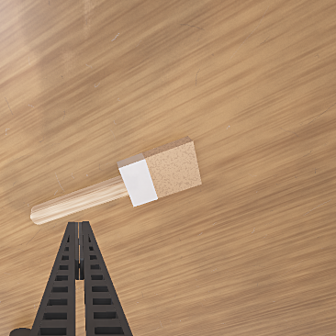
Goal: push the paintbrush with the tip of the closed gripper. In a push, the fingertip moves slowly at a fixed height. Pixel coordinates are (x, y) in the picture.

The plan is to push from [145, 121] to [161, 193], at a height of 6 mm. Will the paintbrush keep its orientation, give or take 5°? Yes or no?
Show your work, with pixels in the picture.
In the picture, it goes mostly down.
The center of mass is at [126, 184].
The push's line passes right of the center of mass.
Pushing down, right of the center of mass, turns it clockwise.
Answer: No
